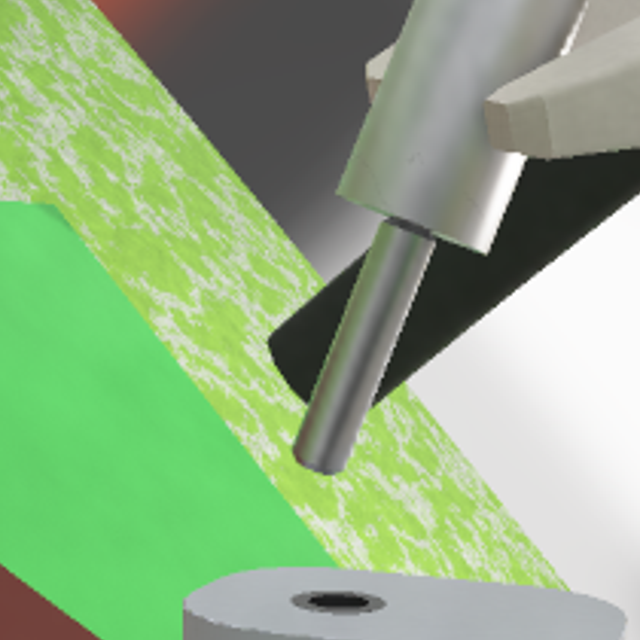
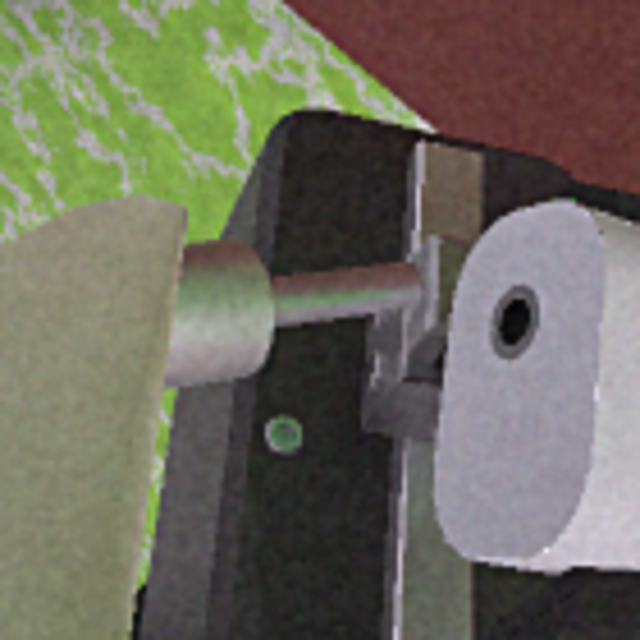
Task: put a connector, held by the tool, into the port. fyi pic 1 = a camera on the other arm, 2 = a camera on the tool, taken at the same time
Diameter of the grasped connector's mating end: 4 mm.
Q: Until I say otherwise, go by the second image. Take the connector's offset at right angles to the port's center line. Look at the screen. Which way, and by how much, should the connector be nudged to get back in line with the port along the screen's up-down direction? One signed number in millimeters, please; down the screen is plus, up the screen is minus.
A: +0.7 mm
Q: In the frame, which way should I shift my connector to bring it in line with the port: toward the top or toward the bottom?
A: bottom
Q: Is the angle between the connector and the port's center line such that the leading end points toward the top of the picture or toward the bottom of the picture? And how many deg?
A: Up, 18°
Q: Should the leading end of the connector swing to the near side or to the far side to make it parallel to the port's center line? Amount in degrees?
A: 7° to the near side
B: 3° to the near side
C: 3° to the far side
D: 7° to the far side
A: A
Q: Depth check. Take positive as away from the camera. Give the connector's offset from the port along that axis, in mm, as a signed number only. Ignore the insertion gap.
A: +2.6
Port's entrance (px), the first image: (338, 602)
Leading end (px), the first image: (314, 467)
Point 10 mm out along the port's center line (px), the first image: (343, 464)
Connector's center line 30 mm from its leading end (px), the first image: (476, 62)
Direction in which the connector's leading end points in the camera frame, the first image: [-0.37, 0.91, 0.19]
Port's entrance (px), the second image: (514, 322)
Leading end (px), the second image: (414, 284)
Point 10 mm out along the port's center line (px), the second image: (426, 296)
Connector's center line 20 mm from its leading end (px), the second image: (214, 310)
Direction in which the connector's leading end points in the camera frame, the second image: [0.74, 0.00, 0.67]
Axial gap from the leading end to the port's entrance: 9.9 mm
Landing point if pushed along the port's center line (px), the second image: (500, 309)
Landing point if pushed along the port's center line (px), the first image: (309, 606)
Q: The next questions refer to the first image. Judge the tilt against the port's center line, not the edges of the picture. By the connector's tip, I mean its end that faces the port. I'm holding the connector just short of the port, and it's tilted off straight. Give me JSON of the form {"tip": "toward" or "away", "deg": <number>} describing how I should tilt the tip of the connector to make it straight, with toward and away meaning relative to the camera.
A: {"tip": "toward", "deg": 5}
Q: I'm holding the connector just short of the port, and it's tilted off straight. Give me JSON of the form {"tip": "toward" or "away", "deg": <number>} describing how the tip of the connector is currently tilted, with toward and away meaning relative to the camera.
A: {"tip": "away", "deg": 5}
